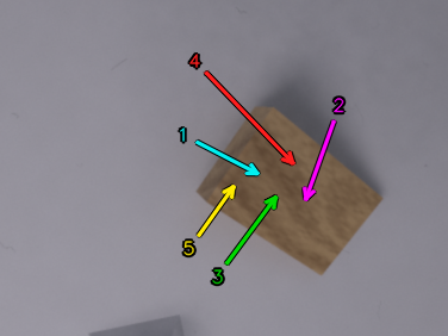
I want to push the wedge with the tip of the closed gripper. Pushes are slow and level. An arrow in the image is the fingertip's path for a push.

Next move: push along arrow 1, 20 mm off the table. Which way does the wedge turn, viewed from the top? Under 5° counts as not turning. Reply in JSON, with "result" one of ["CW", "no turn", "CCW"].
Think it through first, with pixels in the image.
The push goes from [197, 142] to [257, 173].
In the image, it goes mostly right.
The center of mass is at [277, 185]. Projected to the push's height, it's at [282, 187].
The push's line passes through the center of mass.
Pushing right, through the center of mass, slides it with almost no turn.
Answer: {"result": "no turn"}
